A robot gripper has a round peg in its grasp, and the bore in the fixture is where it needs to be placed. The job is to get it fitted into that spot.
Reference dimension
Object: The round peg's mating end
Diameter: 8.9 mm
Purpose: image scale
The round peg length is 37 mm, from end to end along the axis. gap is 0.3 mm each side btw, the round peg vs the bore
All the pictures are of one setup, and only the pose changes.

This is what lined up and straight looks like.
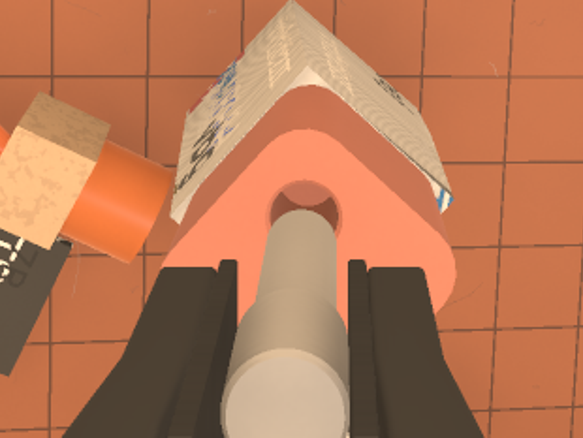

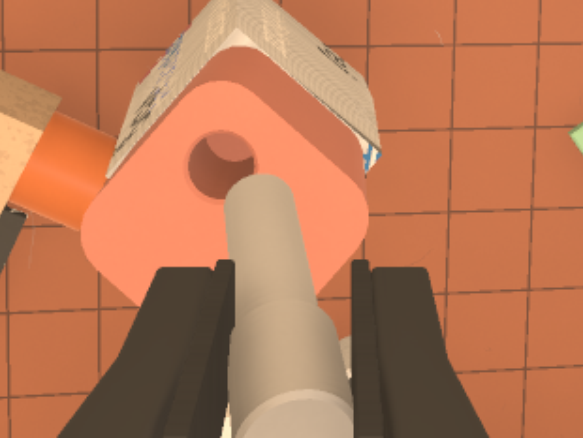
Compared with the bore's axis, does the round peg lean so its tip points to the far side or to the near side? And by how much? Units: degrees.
Near side, 10.5 degrees
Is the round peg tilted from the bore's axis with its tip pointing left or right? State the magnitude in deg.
Left, 14.1 degrees
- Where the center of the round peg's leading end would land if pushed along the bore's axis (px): (265, 168)

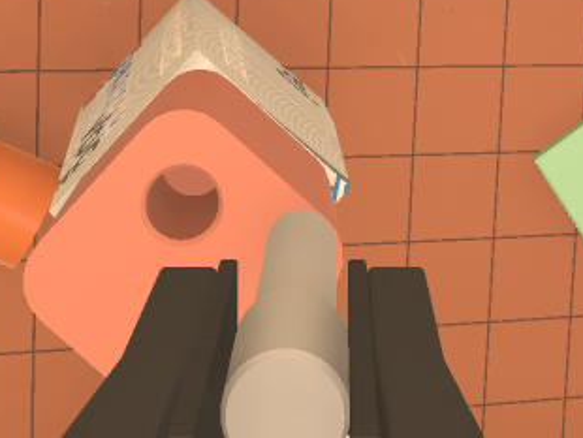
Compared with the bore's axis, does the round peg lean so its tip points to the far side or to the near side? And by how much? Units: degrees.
Near side, 1.3 degrees
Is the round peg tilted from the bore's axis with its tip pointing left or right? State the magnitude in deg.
Right, 3.9 degrees
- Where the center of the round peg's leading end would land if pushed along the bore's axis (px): (301, 237)

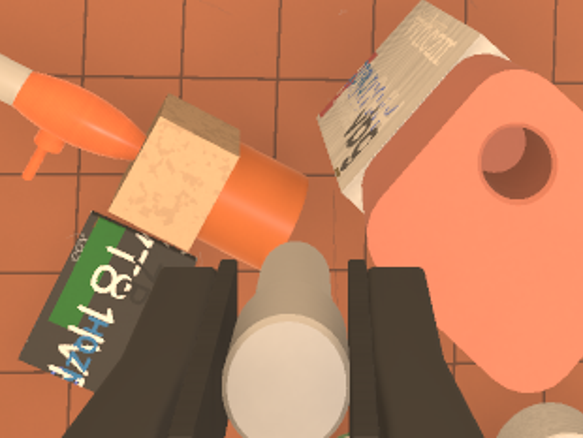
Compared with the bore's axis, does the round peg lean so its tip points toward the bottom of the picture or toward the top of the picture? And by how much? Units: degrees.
Down, 4.0 degrees
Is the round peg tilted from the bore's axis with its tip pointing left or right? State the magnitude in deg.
Left, 1.5 degrees
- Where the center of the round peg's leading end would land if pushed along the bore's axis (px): (295, 269)

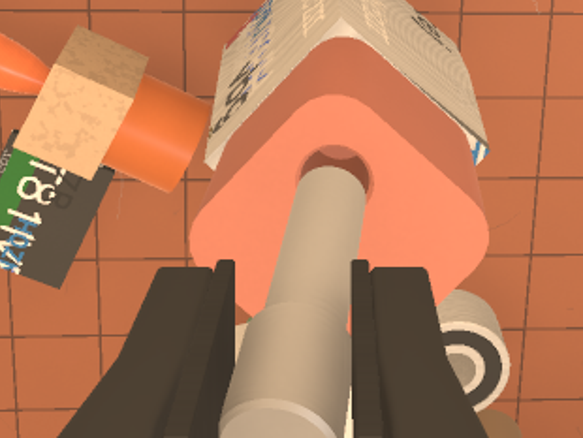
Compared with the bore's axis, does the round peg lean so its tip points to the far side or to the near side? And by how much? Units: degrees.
Near side, 10.3 degrees
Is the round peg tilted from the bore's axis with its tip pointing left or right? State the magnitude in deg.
Right, 3.2 degrees
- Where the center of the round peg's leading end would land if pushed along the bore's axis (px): (334, 169)

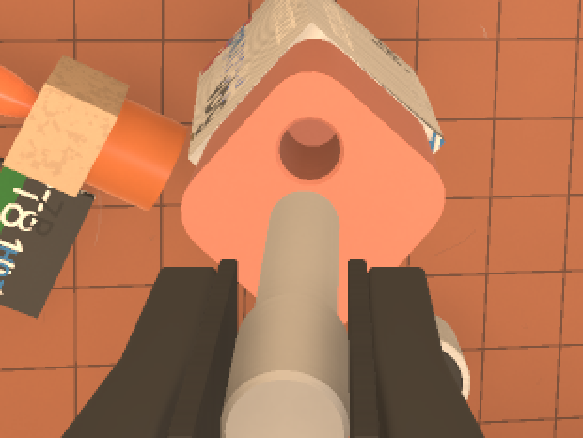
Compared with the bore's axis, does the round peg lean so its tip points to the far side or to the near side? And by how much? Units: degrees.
Near side, 6.4 degrees
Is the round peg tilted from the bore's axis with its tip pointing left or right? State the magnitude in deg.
Right, 0.1 degrees
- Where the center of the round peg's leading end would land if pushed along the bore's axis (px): (309, 160)

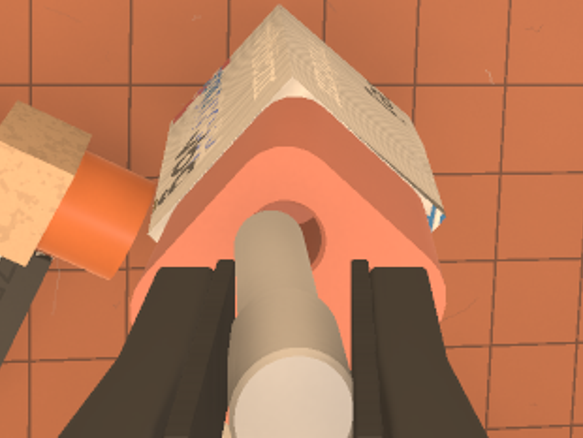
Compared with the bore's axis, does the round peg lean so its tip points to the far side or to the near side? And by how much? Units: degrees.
Far side, 1.3 degrees
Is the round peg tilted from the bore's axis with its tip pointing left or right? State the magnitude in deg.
Left, 7.7 degrees
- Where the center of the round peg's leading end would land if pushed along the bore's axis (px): (269, 239)

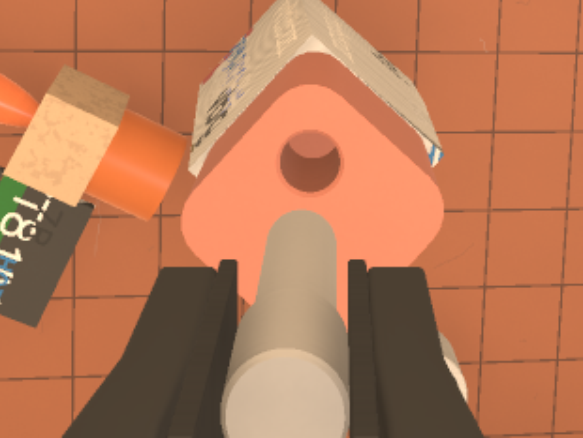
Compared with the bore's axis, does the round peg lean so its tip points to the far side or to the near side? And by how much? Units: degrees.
0.0 degrees
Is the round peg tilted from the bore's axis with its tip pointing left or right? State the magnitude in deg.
0.0 degrees
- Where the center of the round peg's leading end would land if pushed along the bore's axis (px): (307, 177)
